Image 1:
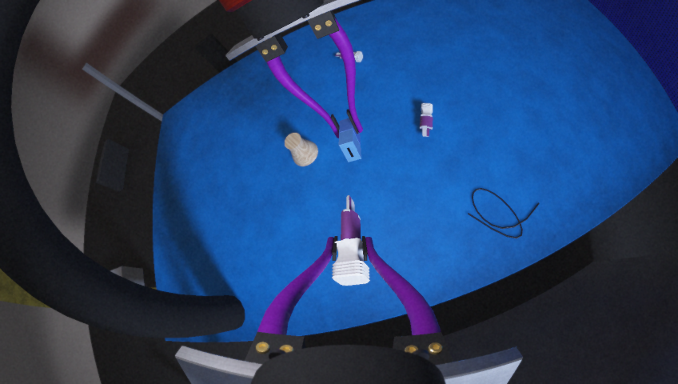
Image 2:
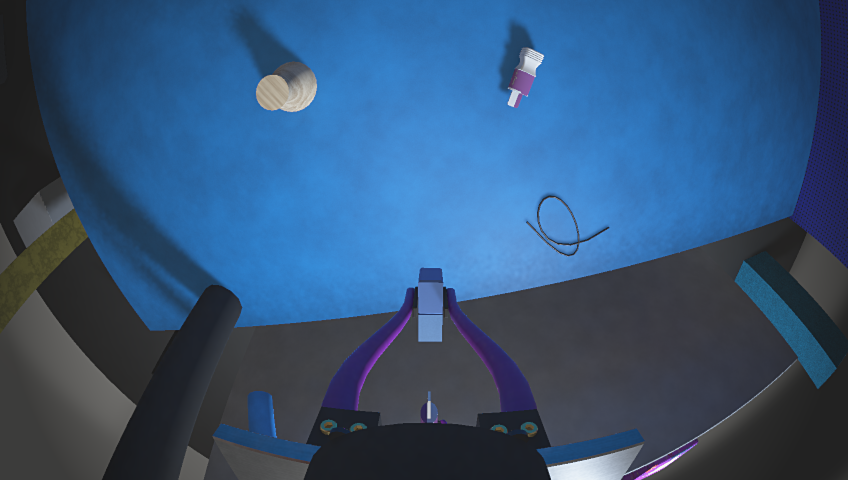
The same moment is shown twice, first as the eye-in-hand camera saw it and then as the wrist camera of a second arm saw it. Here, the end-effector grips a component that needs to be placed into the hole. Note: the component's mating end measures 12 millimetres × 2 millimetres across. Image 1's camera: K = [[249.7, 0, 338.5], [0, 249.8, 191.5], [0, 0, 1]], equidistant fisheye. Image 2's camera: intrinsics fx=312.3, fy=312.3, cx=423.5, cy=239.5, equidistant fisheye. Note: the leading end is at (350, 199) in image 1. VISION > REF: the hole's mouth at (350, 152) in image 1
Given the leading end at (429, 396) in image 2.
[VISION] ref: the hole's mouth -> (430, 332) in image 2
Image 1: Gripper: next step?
It's lined up and straight, so guide it straight in.
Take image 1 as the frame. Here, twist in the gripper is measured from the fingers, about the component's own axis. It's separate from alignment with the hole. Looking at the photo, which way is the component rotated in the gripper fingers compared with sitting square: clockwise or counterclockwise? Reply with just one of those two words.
counterclockwise
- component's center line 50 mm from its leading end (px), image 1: (351, 260)
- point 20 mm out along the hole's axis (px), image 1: (350, 168)
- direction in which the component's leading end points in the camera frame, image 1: [0.02, -0.80, 0.60]
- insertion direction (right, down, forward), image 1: [0.02, -0.80, 0.60]
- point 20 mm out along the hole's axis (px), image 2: (429, 359)
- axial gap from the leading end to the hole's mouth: 51.0 mm
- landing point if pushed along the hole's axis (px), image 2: (430, 332)
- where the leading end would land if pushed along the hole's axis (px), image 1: (350, 152)
